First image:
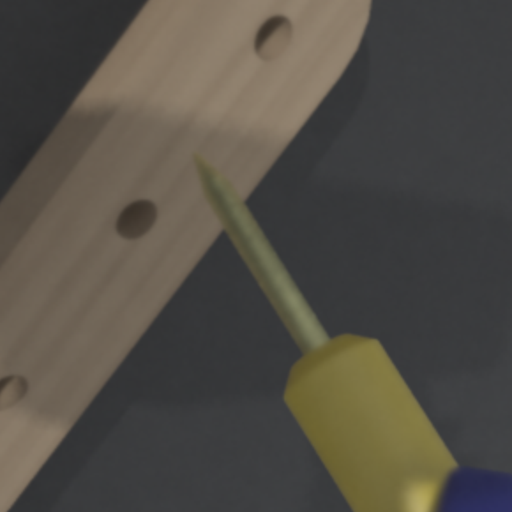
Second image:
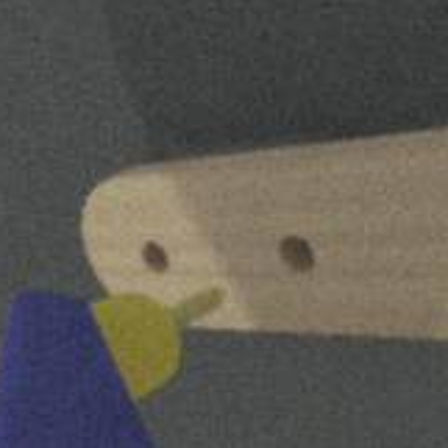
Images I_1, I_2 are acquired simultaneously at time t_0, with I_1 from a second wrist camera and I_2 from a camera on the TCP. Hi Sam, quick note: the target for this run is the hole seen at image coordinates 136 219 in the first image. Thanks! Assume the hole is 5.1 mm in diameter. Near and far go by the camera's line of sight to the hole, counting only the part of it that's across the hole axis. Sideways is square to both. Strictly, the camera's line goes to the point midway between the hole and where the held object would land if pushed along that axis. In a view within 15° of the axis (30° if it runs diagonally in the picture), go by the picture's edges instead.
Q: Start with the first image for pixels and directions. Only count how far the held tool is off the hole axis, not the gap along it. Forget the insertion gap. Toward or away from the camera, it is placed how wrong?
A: Too much toward the camera
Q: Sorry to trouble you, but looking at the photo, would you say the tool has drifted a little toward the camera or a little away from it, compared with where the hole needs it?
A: toward
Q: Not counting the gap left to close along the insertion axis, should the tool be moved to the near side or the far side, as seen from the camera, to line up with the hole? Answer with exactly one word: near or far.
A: far
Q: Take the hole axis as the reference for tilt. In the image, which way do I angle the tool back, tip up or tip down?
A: Tip down
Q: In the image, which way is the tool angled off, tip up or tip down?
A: Tip up
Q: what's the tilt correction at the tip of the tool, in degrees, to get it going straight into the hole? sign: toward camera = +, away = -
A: -15.8°
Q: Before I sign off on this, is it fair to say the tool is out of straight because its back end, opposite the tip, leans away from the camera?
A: Yes
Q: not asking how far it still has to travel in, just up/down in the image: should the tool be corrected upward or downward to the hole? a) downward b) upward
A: a
